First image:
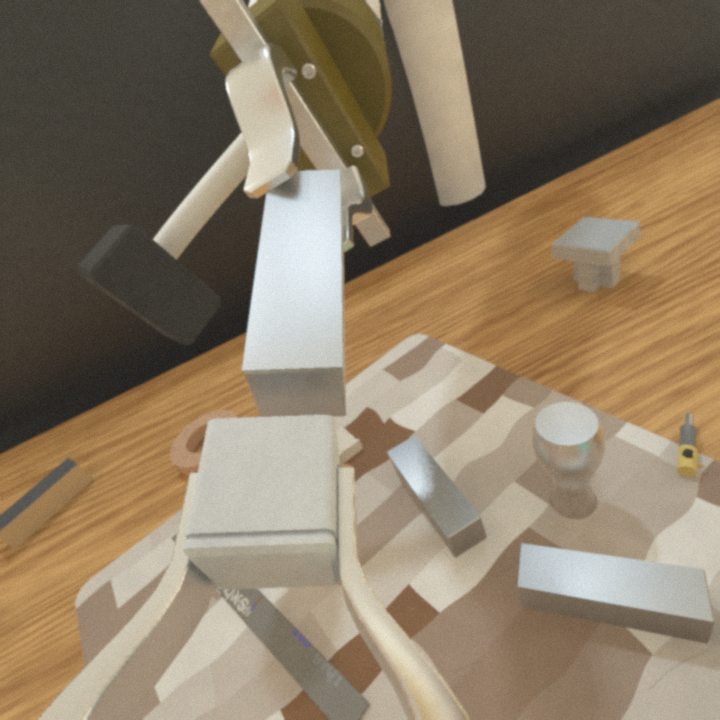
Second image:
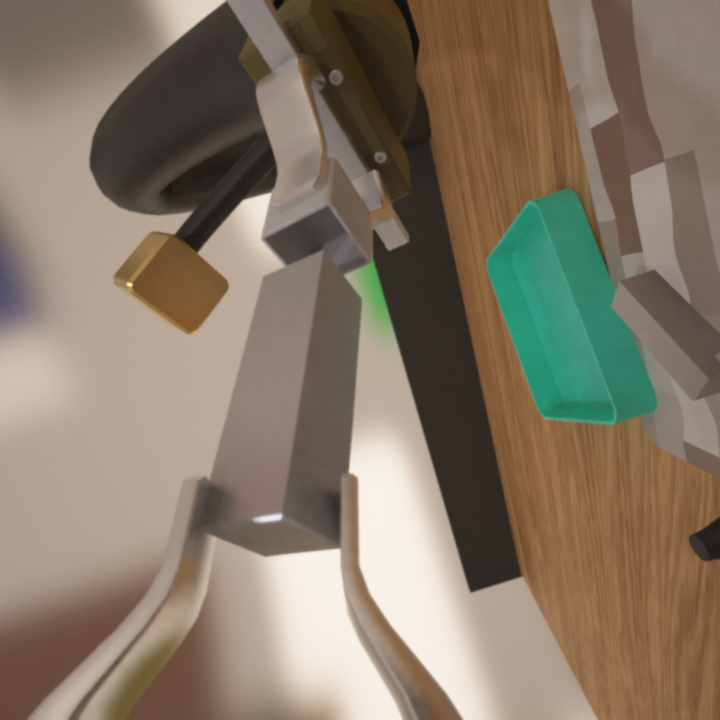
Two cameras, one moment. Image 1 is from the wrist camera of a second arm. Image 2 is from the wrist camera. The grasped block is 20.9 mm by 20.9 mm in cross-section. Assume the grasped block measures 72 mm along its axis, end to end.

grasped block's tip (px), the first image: (298, 396)
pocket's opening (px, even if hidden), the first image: (280, 446)
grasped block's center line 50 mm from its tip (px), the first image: (306, 247)
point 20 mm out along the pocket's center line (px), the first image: (286, 372)
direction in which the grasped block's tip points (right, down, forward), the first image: [0.03, 0.81, -0.58]
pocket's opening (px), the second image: (317, 250)
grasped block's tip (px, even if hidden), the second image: (313, 286)
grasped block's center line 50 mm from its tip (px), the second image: (288, 439)
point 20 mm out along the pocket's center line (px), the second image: (312, 296)
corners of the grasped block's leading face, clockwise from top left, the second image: (266, 275), (323, 250), (359, 296), (306, 316)
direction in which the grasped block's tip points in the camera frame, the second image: [0.06, -0.80, 0.60]
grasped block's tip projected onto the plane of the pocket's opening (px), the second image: (316, 262)
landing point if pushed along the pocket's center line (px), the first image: (295, 439)
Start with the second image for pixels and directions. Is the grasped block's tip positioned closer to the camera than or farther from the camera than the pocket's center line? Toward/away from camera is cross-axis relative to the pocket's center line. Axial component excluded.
farther
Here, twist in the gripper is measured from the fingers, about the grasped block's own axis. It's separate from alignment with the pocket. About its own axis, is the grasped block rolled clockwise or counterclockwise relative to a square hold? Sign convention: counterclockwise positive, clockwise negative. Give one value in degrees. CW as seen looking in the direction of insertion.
30
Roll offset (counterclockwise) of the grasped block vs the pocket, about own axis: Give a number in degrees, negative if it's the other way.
0
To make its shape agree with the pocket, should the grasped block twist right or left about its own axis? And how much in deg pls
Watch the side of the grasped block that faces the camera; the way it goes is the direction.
0°
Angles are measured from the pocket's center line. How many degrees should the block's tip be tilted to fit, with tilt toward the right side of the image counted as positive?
-2°
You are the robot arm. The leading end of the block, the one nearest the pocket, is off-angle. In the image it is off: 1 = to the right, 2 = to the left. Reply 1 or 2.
1
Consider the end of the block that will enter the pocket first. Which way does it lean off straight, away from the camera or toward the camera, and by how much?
Toward the camera, 2°
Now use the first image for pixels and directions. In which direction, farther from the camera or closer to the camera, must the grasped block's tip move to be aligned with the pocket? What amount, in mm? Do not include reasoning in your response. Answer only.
farther, 3 mm
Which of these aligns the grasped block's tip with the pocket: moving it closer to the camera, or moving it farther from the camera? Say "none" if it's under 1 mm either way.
farther
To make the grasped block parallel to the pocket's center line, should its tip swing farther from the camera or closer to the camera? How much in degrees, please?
closer, 3°
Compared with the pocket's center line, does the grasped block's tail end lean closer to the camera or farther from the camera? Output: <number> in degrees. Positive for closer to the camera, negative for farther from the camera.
3
